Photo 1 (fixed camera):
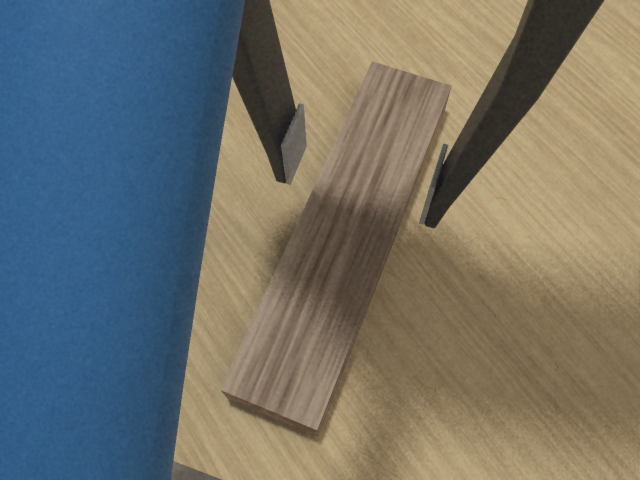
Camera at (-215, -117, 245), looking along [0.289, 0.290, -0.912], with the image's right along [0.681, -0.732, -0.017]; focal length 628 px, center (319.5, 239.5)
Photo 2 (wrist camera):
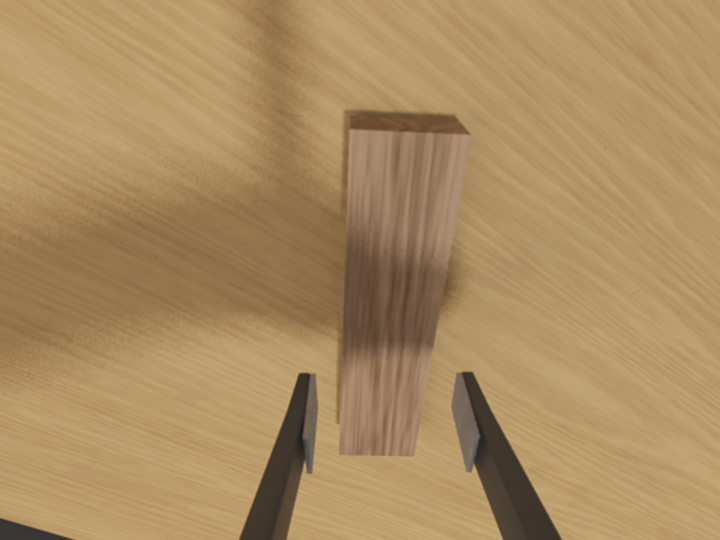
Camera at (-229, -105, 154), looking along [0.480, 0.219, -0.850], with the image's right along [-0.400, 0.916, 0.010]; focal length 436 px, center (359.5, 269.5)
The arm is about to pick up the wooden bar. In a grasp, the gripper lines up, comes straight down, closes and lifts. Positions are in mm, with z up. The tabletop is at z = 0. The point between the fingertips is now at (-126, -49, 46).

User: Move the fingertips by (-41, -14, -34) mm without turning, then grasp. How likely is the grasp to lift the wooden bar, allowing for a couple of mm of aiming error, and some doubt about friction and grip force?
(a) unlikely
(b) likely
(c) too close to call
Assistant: b

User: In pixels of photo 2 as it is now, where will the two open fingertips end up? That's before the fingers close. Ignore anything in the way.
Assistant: (328, 237) and (458, 236)

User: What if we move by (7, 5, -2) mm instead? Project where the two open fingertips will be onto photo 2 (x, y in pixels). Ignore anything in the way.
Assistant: (323, 402) and (453, 400)

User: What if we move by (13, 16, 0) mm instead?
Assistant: (344, 424) and (472, 422)

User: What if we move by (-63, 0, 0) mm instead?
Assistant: (395, 246) and (564, 245)

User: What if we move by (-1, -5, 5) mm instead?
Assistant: (302, 395) and (443, 393)

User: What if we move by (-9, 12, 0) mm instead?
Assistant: (358, 384) and (495, 382)

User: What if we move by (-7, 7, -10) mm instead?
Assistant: (343, 361) and (473, 360)

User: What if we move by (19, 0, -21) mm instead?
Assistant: (304, 381) and (420, 380)
